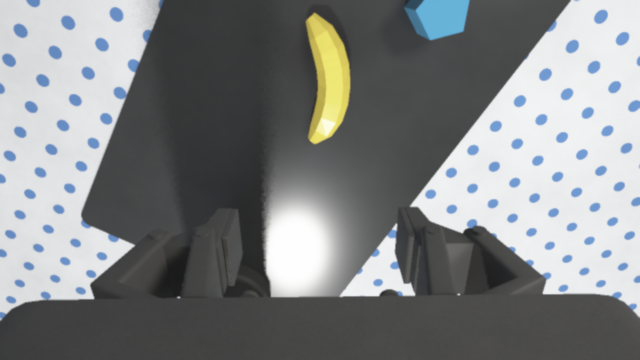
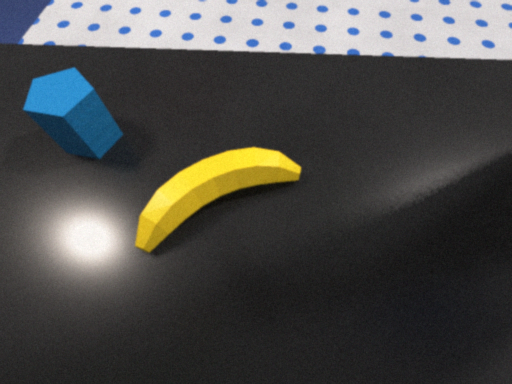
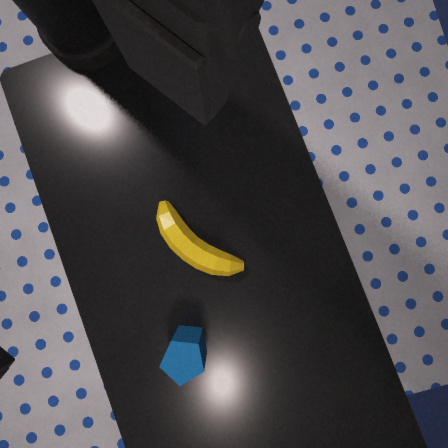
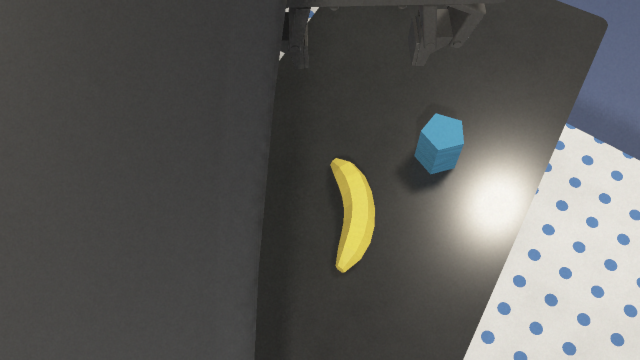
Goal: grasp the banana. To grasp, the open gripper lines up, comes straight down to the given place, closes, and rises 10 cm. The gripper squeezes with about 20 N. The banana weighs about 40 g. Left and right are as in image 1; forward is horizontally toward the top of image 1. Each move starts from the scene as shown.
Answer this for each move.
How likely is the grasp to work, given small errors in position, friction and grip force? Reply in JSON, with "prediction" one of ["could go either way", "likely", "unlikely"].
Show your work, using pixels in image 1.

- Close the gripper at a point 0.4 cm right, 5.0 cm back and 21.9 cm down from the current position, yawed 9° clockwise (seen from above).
Open fingertips: [289, 142] and [353, 151]
Their height above the table: 1.2 cm
Way in: clear.
The fingers overlap it by 0.4 cm from their tips.
They meet a corner or a slope.
That's too steep for friction to hold.
Answer: {"prediction": "unlikely"}

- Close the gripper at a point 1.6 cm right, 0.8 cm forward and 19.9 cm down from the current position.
Open fingertips: [300, 89] and [373, 88]
Their height above the table: 3.2 cm
Way in: clear.
Between the pads: nothing. They close 0.8 cm short of it.
Answer: {"prediction": "unlikely"}

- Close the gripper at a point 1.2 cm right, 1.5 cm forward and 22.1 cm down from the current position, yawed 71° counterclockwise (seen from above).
Open fingertips: [319, 107] and [342, 40]
Their height above the table: 1.0 cm
Way in: a finger hits the banana at [322, 113].
Answer: {"prediction": "unlikely"}
